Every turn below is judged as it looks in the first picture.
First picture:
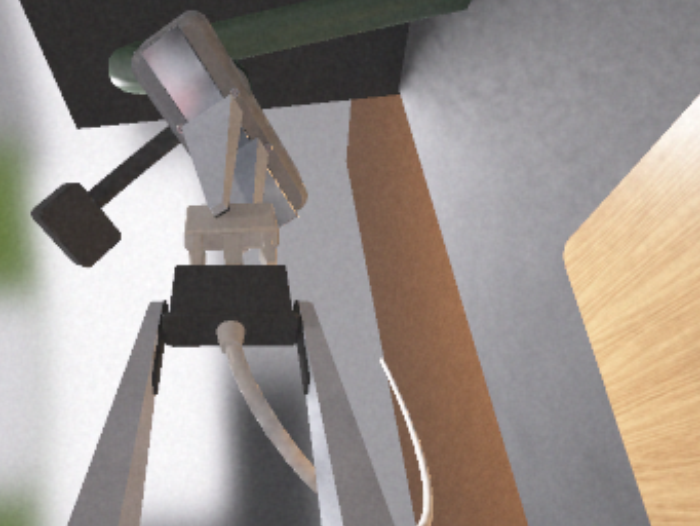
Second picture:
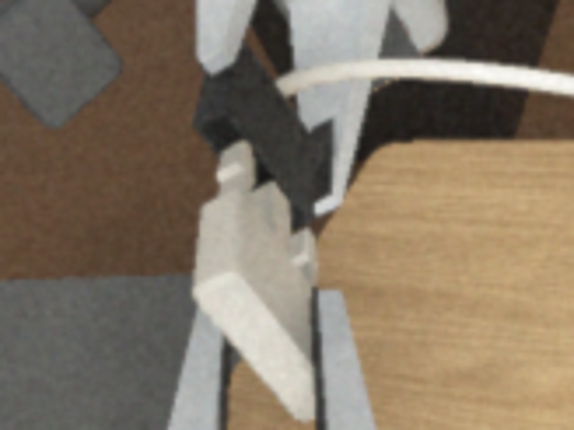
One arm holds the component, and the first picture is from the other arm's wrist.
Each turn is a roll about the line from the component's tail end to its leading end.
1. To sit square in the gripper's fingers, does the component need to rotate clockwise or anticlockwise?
Anticlockwise
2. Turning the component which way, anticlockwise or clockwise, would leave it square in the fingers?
Anticlockwise
